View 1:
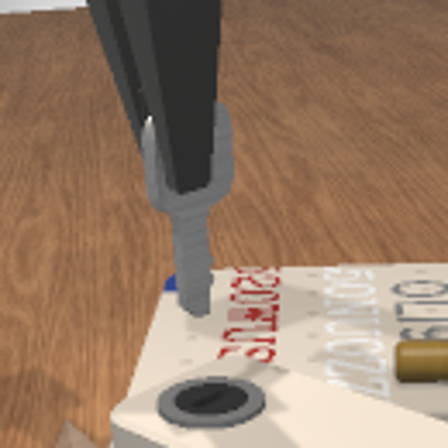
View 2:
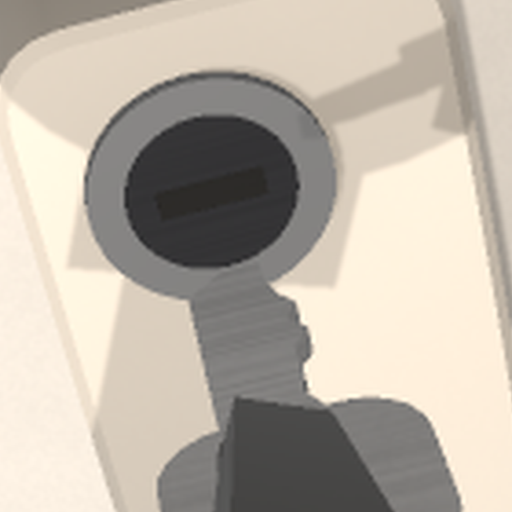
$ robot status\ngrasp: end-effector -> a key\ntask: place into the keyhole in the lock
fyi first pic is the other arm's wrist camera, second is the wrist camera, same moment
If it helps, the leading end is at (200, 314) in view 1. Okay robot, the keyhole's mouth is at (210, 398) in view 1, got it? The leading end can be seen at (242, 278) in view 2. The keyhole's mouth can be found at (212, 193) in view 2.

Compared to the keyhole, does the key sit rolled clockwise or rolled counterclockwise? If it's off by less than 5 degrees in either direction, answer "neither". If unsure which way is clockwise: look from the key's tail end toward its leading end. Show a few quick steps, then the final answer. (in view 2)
Across its leading end, its midline runs from (225, 282) to (259, 274)
Matched to the keyhole, that would run from (225, 282) to (259, 273)
So it's rolled about 1° clockwise
So: neither

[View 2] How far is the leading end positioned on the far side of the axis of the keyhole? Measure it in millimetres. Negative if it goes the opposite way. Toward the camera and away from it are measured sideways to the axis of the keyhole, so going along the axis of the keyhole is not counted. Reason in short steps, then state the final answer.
View 2: leading end at (242, 278), keyhole at (212, 193)
View 1: leading end at (200, 314), keyhole at (210, 398)
Let g be the gap along the axis, d the offset away from view 2's camera, and s the offset to the right in view 2
s ≈ 0.5 mm
In view 2 it looks 7.0 mm out along the axis: 0.5 g + 0.87 d = 7.0
In view 1 it looks 16.4 mm out along the axis: 0.9 g - 0.31 d + 0.3 s = 16.4
Solving: g = 17.4 mm, d = -1.9 mm
So: -1.9

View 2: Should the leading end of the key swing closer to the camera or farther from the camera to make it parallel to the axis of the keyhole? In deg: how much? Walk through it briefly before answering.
If it were straight, the key would be seen about 32° from end-on
It's seen about 32° from end-on
Its tail end leans 32 - 32 = 0°
So: 0 degrees

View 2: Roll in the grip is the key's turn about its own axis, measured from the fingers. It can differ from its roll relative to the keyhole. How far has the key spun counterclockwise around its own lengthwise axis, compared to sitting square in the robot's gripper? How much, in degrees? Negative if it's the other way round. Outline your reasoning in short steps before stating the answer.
Across its leading end, its midline runs from (225, 282) to (259, 274)
Square in the fingers, that would run from (225, 276) to (259, 279)
So it's rolled about 22° counterclockwise
So: 22
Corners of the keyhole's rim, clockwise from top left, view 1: (188, 405), (222, 389), (232, 392), (198, 408)
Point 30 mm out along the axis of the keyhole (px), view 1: (201, 254)
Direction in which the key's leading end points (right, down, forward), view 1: [0.07, 0.88, 0.47]
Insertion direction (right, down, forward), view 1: [0.06, 0.88, 0.48]
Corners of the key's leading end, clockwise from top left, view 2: (223, 270), (257, 261), (262, 286), (228, 294)
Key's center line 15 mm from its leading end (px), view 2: (273, 386)
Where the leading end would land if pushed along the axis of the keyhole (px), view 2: (212, 172)
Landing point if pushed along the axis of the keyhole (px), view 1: (205, 395)

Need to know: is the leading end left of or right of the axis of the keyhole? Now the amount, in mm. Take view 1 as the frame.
Left, 1.0 mm

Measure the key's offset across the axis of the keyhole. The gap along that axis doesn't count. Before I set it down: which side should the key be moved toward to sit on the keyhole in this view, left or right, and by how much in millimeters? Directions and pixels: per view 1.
Right, 1.0 millimeters
